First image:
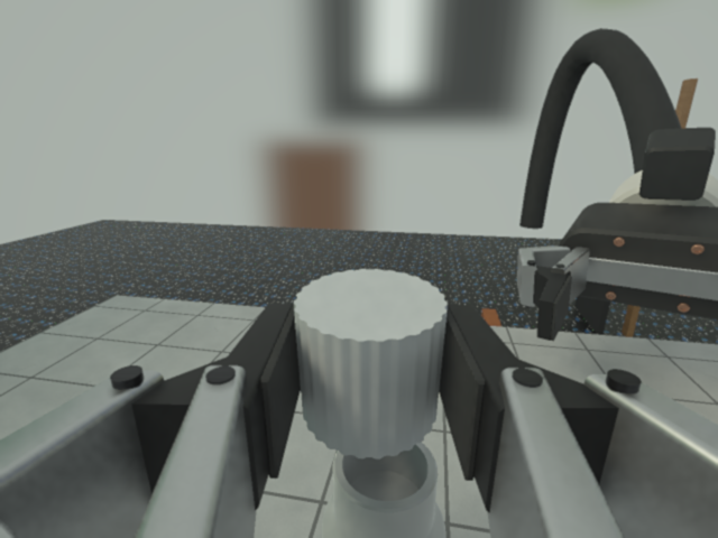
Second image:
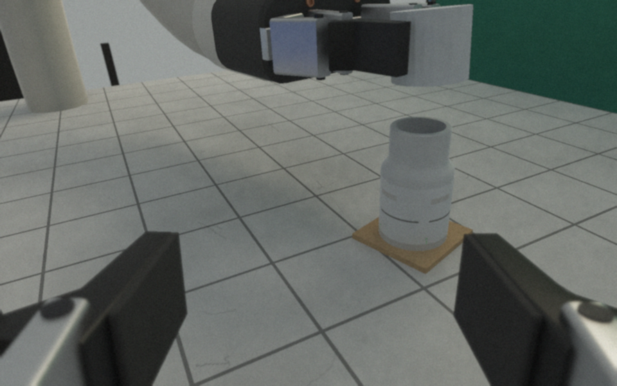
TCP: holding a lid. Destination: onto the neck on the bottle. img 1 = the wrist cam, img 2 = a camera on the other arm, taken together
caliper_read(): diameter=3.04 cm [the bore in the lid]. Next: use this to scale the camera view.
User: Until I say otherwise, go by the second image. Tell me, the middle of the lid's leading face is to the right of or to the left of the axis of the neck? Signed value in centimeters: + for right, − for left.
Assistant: 0.22
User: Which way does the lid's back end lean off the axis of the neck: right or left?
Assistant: Left
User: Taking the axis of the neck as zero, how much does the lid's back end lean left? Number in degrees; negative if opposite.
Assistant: 3
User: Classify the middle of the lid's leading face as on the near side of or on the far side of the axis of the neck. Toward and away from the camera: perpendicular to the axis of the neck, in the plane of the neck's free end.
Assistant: Far side
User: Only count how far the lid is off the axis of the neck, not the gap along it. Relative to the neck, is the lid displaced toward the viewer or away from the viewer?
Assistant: Away from the viewer
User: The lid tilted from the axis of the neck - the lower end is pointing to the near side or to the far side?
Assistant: Near side
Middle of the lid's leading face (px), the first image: (369, 402)
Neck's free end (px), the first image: (384, 463)
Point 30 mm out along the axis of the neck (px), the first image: (387, 372)
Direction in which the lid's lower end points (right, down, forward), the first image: [0.01, 0.92, 0.39]
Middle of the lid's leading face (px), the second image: (429, 79)
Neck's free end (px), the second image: (420, 125)
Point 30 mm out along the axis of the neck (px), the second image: (425, 62)
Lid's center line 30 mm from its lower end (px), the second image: (430, 10)
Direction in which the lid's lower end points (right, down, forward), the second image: [0.09, 0.91, 0.40]
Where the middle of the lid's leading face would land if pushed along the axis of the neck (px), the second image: (425, 122)
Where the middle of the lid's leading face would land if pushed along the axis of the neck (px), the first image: (368, 465)
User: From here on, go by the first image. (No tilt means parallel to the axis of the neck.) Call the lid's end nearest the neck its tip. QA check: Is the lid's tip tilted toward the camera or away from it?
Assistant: The tip is tilted 5° away from the camera.
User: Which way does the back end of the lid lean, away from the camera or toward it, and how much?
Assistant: Toward the camera, 5 degrees.
